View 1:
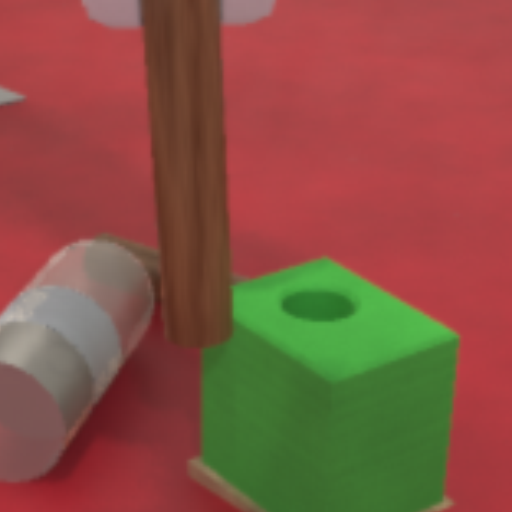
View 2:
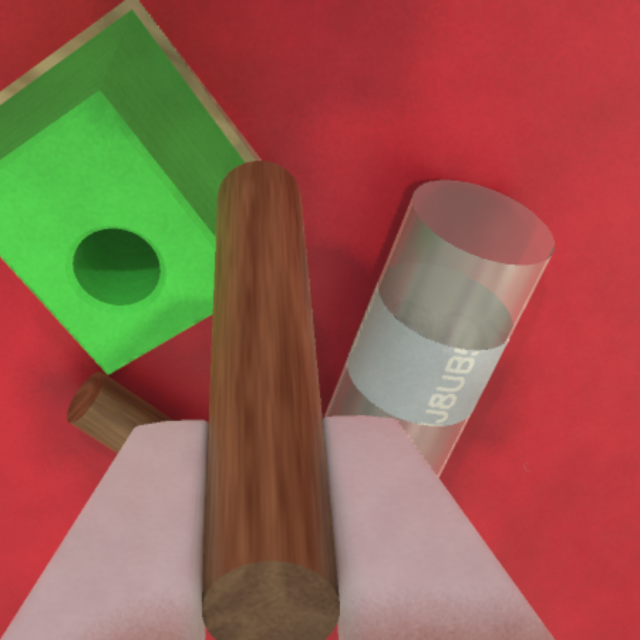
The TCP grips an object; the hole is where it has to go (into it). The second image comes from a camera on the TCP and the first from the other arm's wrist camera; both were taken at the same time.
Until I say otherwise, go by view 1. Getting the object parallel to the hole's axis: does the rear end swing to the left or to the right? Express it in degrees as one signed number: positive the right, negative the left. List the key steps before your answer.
Tip at [199, 331]
50 mm back along its center line: [184, 70]
If it were straight, that would be at [198, 69]
The difference has a component of 14.6 px to the left
At about 5.93 px/mm, that's 14.6 / 5.93 = 2.5 mm
Its rear end leans asin(2.5 / 50) = 3° that way, so its tip points to the right
Answer: 3
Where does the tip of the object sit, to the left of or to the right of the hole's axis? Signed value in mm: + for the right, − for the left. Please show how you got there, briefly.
Tip at [199, 331], hole at [318, 301]
Gap along the axis ≈ 0.5 mm
Pushed straight in, it lands at [199, 333]
Its miss has a component of 118.8 px to the left
Scale that way ≈ 5.24 px/mm
Offset = 118.8 / 5.24 = 22.7 mm
Answer: -22.7
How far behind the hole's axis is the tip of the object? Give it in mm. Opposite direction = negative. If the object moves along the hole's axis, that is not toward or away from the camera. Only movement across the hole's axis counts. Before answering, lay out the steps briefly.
View 1: tip at [199, 331], hole at [318, 301]
View 2: tip at [259, 199], hole at [115, 270]
Let g be the gap along the axis, d the offset away from view 1's camera, and s the offset to the right in view 1
s ≈ -22.6 mm
In view 1 it looks -6.6 mm out along the axis: 0.89 g + 0.45 d + 0.02 s = -6.6
In view 2 it looks -16.7 mm out along the axis: 0.51 g + 0.83 d + 0.21 s = -16.7
Solving: g = 0.5 mm, d = -14.7 mm
Answer: -14.7
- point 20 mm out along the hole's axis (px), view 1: [323, 206]
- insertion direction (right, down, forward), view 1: [-0.05, 0.82, 0.56]
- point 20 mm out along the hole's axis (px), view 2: [97, 337]
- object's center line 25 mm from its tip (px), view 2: [261, 280]
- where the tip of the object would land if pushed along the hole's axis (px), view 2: [259, 198]
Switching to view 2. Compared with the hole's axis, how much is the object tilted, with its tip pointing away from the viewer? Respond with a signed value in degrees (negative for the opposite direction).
1
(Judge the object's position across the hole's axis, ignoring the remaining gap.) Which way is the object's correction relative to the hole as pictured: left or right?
Left
